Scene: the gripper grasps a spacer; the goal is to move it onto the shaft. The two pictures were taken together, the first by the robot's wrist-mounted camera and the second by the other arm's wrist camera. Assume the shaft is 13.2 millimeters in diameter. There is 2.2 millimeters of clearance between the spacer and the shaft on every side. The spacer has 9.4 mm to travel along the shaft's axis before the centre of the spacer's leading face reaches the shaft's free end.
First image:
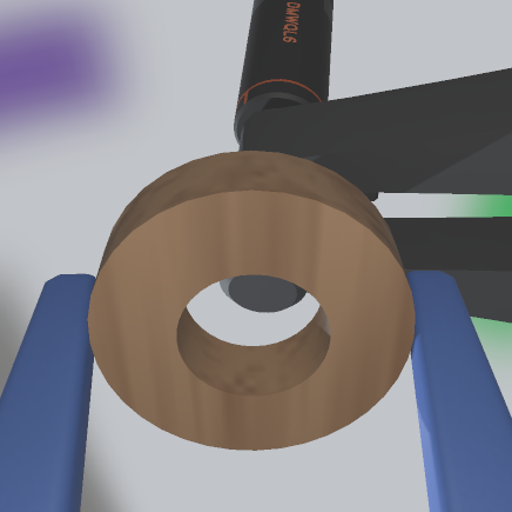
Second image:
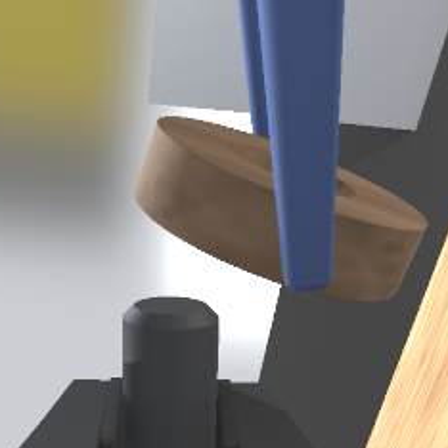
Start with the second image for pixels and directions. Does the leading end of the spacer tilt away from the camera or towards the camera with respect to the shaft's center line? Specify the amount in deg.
5° away

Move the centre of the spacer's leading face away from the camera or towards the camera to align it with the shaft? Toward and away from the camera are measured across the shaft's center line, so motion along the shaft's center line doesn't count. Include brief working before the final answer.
The second image: leading end at [265, 238], shaft at [171, 305]
The first image: leading end at [253, 291], shaft at [262, 292]
Let g be the gap along the axis, d the offset away from the second image's camera, and s the offset to the right in the second image
s ≈ 12.4 mm
In the second image it looks 9.1 mm out along the axis: 0.97 g + 0.25 d - 0.01 s = 9.1
In the first image it looks -1.2 mm across the axis (right is positive): -1.0 d - 0.03 s = -1.2
Solving: g = 9.3 mm, d = 0.8 mm
Answer: Towards

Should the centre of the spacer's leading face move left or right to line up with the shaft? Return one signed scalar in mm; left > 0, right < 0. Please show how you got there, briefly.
Leading end at [265, 238], shaft at [171, 305]
Gap along the axis ≈ 9.4 mm
Pushed straight on, it lands at [262, 306]
Its miss has a component of 90.8 px right
Scale that way ≈ 7.34 px/mm
Offset = 90.8 / 7.34 = 12.4 mm
Answer: 12.4

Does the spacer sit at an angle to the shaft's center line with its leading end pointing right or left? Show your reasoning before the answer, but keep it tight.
Leading end at [265, 238]
10 mm back along its center line: [293, 167]
If it were straight, that would be at [269, 162]
The difference has a component of 24.4 px right
At about 7.77 px/mm, that's 24.4 / 7.77 = 3.1 mm
Its back end leans asin(3.1 / 10) = 18° that way, so its leading end points left
Answer: Left
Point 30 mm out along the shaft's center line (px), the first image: [241, 484]
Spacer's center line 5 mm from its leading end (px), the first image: [253, 315]
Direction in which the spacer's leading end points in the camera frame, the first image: [-0.05, -0.63, 0.77]
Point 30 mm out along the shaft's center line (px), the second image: [175, 74]
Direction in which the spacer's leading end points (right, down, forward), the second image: [-0.33, 0.86, 0.39]
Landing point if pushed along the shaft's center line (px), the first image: [259, 235]

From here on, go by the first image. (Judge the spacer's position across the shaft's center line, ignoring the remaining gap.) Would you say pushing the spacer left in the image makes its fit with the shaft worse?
Yes

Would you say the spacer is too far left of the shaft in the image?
Yes
